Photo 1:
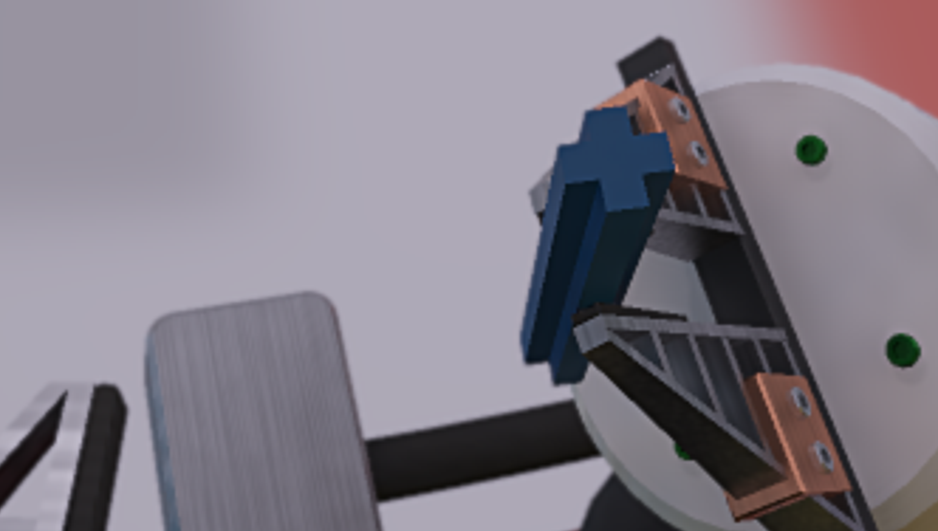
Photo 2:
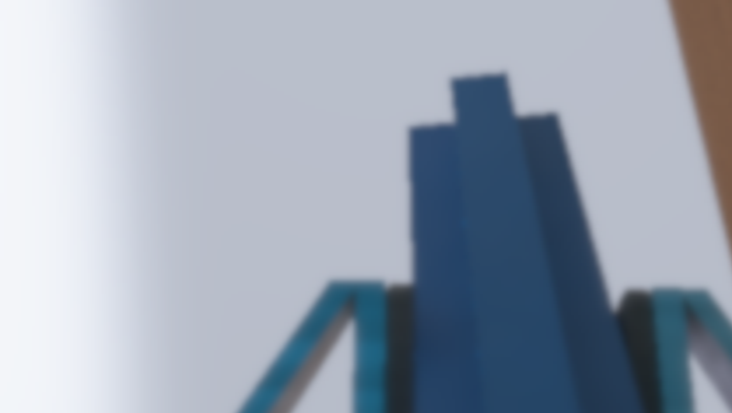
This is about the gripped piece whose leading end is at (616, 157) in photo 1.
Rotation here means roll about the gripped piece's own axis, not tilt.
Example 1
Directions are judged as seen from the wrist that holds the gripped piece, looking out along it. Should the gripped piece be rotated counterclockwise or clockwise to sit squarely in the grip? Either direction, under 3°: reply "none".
clockwise
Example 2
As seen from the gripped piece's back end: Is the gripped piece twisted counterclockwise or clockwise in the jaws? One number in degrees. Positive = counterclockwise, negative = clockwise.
+7
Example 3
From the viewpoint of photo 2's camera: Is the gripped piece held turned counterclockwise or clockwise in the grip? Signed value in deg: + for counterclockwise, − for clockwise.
+7
